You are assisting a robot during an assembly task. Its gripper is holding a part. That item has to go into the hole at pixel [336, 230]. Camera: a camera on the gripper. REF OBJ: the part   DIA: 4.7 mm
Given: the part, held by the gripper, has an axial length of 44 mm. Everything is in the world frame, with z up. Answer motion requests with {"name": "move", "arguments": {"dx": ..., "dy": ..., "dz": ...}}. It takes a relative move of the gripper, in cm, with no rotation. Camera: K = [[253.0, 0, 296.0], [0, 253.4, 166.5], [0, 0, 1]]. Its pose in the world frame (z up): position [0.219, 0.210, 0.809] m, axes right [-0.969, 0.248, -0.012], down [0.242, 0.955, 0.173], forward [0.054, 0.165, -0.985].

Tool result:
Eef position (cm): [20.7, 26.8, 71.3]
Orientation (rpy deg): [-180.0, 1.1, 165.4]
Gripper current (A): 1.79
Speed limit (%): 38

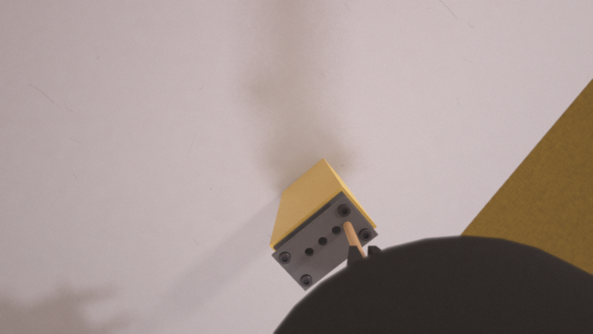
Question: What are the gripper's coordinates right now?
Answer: [20.7, 26.8, 71.3]
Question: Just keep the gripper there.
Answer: {"name": "move", "arguments": {"dx": 0.0, "dy": 0.0, "dz": 0.0}}
